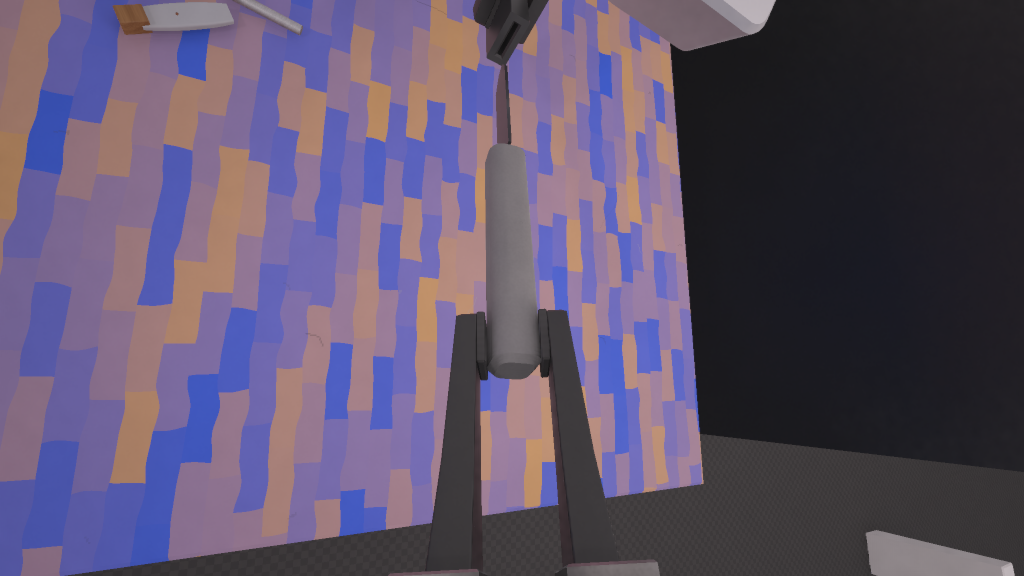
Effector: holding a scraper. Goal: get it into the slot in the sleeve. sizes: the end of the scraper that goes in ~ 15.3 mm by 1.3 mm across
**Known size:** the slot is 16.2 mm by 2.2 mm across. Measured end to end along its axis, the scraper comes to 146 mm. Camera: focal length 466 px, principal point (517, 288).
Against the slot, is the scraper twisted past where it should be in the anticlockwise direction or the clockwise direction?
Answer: anticlockwise

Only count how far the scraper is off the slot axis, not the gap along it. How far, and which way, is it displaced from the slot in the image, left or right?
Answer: 4 mm left

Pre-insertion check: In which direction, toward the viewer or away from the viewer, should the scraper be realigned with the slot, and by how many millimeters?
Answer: Toward the viewer, 7 mm

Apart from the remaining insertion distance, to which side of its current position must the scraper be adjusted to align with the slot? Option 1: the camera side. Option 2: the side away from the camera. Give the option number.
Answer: 1

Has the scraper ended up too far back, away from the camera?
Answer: Yes

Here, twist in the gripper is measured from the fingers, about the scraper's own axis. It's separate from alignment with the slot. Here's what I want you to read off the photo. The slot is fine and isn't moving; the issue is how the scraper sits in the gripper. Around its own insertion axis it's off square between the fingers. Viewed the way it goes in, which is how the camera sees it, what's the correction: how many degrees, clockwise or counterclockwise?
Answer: 17 degrees counterclockwise

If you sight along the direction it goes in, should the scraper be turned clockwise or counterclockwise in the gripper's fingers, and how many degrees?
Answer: Counterclockwise, 17 degrees

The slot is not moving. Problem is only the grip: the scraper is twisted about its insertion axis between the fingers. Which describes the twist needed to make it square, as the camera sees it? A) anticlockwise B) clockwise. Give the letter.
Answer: A
